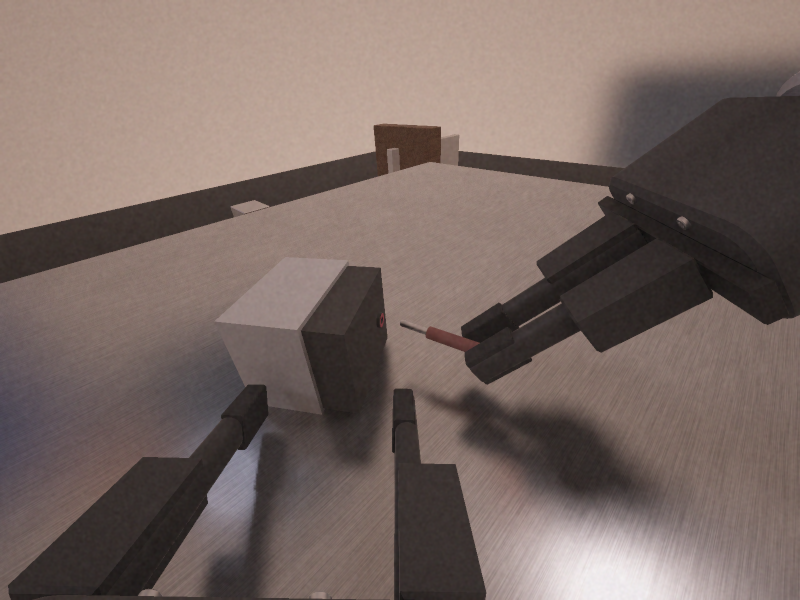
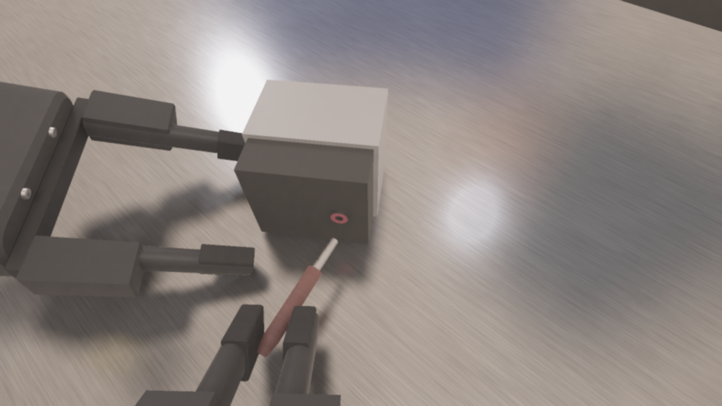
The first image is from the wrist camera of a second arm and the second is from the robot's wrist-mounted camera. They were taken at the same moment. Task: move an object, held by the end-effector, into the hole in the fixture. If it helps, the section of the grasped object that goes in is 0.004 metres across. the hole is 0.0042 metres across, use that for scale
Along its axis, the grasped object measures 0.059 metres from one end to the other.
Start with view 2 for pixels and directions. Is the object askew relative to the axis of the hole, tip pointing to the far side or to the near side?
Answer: near side

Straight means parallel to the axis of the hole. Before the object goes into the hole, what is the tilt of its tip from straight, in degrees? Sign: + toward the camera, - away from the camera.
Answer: +4°

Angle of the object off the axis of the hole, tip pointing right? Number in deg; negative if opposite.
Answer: +19
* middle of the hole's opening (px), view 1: (381, 320)
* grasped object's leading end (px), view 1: (401, 322)
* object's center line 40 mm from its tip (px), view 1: (465, 345)
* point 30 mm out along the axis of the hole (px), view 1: (432, 324)
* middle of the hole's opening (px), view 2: (339, 218)
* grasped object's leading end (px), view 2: (334, 239)
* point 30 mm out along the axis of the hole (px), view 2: (327, 274)
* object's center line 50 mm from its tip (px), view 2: (274, 334)
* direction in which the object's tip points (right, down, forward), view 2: [0.47, -0.73, 0.50]
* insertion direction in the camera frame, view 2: [0.15, -0.81, 0.57]
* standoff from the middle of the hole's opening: 11.6 mm
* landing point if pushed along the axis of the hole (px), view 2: (339, 219)
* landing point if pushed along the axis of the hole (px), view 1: (382, 321)

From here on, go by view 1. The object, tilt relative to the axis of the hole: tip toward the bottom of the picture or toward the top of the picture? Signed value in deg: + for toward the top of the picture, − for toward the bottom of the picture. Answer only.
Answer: +13
